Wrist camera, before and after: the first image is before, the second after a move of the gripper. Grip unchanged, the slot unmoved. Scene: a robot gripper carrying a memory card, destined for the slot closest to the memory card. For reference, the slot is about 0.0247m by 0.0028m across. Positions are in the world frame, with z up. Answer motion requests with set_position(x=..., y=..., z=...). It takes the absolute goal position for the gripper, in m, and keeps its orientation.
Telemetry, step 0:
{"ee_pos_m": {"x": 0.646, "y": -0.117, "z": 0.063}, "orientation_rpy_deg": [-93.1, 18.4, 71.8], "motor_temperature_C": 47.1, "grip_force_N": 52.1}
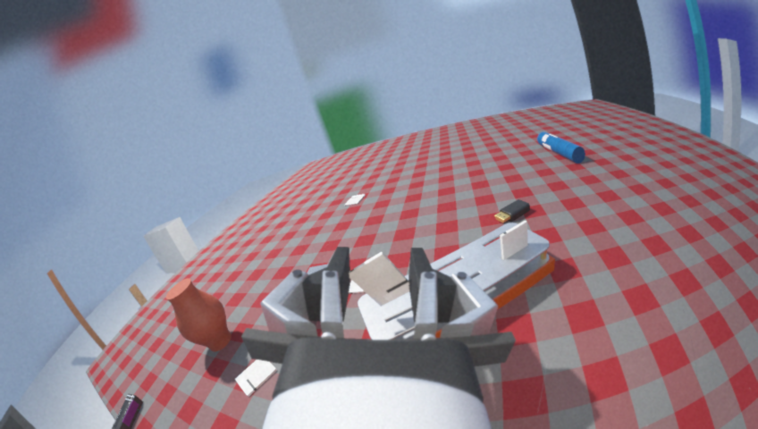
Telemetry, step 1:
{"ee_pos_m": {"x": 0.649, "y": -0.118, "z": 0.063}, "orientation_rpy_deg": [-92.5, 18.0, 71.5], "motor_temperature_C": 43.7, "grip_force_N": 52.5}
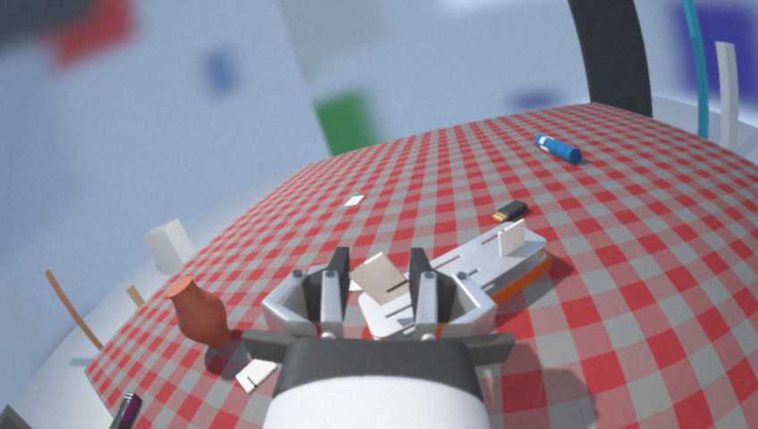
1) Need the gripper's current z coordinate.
0.063

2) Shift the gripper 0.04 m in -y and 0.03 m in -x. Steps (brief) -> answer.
Now at {"x": 0.649, "y": -0.118, "z": 0.063}
Move by {"x": -0.030, "y": -0.040, "z": 0.000}
x: 0.649 - 0.030 = 0.619
y: -0.118 - 0.040 = -0.158
z: 0.063 + 0.000 = 0.063
Answer: set_position(x=0.619, y=-0.158, z=0.063)

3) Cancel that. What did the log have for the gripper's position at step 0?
{"x": 0.646, "y": -0.117, "z": 0.063}
